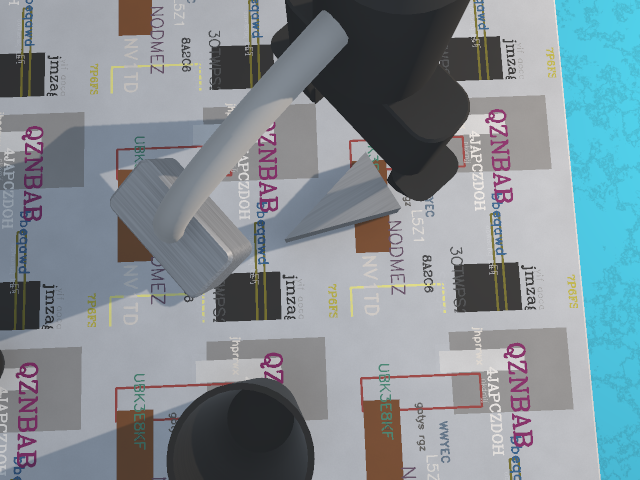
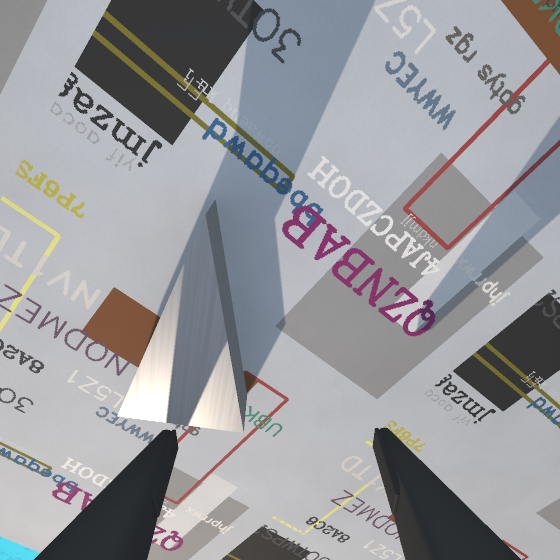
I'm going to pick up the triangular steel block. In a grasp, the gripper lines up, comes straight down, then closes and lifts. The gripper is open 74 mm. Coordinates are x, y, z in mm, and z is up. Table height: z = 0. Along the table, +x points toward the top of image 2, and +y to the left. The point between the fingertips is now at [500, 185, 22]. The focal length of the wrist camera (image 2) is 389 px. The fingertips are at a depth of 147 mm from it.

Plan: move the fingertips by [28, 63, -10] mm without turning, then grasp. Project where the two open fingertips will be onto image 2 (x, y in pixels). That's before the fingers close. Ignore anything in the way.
[6, 362] and [206, 361]

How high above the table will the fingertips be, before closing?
12 mm

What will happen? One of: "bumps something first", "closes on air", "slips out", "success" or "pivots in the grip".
bumps something first

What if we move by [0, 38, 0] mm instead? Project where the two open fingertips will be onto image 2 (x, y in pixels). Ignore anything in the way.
[76, 439] and [274, 437]
